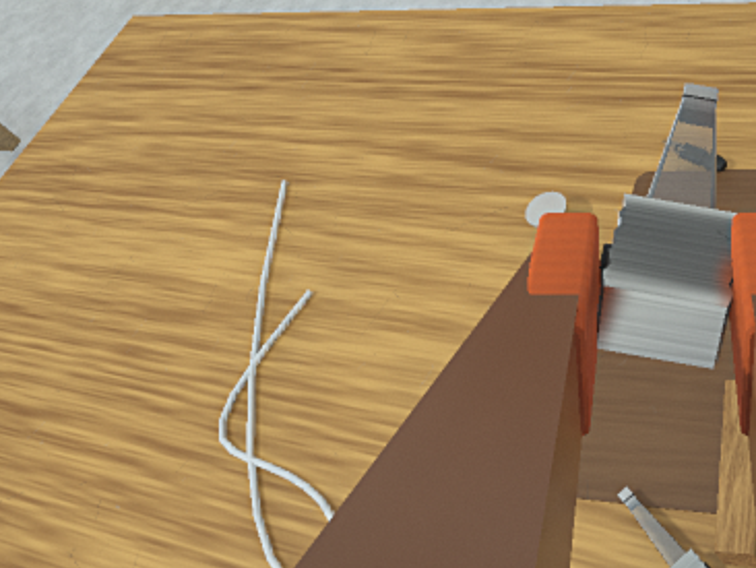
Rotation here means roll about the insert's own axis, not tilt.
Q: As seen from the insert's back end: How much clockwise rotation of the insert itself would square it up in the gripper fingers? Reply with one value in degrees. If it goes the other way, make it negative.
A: -8.2
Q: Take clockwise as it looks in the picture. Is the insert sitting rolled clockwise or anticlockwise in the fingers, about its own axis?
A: clockwise
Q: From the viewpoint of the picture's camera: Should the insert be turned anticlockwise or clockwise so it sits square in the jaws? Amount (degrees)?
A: anticlockwise, 8.2°
